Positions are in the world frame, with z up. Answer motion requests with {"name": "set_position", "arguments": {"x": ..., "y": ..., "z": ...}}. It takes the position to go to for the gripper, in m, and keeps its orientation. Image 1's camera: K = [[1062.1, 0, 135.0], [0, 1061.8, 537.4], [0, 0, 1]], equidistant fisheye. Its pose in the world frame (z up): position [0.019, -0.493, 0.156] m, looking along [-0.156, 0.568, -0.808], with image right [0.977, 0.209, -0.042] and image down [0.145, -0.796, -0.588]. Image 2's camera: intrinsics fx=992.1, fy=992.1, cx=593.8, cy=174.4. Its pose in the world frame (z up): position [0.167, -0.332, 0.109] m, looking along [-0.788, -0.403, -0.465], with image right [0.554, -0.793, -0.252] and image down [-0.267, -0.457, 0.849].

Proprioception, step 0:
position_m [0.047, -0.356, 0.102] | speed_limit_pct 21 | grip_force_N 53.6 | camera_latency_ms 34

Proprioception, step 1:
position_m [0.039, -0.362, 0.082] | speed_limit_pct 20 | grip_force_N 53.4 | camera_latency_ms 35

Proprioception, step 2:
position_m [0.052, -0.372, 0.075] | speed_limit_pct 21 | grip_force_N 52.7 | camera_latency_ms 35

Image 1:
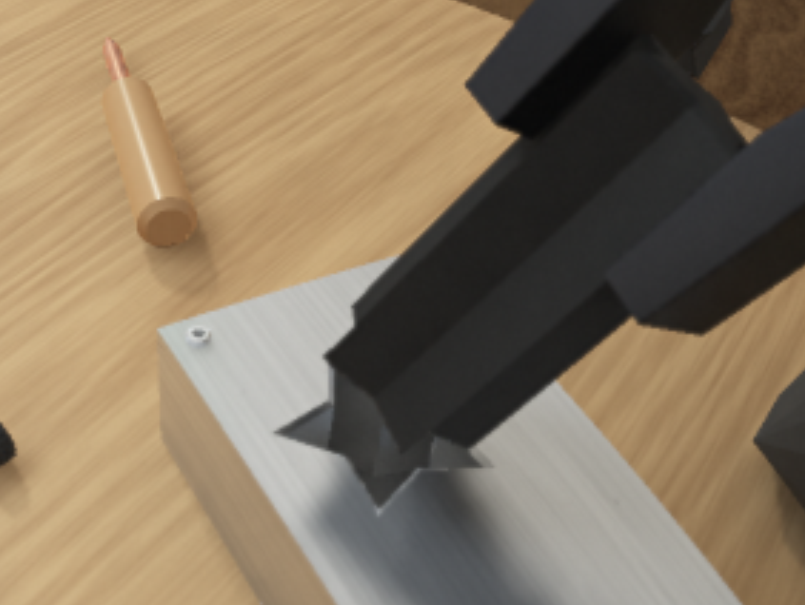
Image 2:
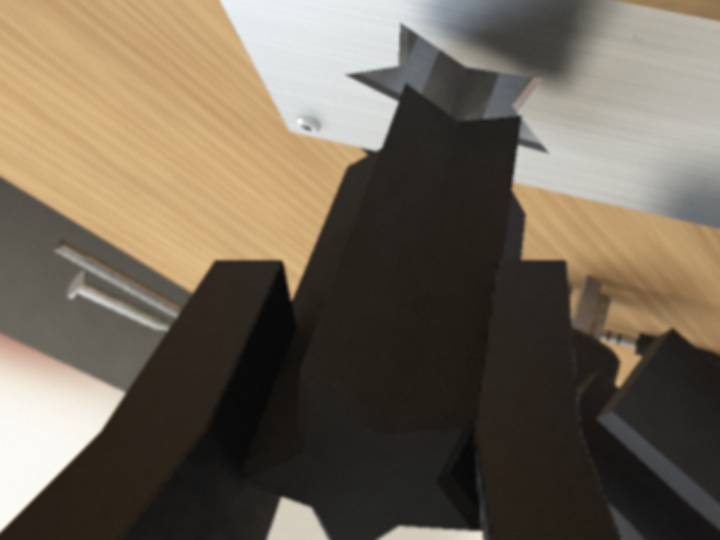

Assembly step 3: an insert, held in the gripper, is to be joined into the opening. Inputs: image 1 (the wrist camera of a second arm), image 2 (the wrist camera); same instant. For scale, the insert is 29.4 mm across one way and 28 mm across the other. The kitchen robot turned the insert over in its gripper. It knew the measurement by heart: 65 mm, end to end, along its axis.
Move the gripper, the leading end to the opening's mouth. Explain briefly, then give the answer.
Now at [0.052, -0.372, 0.075]
Move by [0.000, 0.003, -0.011]
x: 0.052 + 0.000 = 0.052
y: -0.372 + 0.003 = -0.369
z: 0.075 - 0.011 = 0.064
Answer: {"name": "set_position", "arguments": {"x": 0.052, "y": -0.369, "z": 0.064}}

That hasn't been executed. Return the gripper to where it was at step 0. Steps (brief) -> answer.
Now at [0.052, -0.372, 0.075]
Move by [-0.005, 0.016, 0.027]
x: 0.052 - 0.005 = 0.047
y: -0.372 + 0.016 = -0.356
z: 0.075 + 0.027 = 0.102
Answer: {"name": "set_position", "arguments": {"x": 0.047, "y": -0.356, "z": 0.102}}

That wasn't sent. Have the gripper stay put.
{"name": "set_position", "arguments": {"x": 0.052, "y": -0.372, "z": 0.075}}

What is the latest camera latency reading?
35 ms
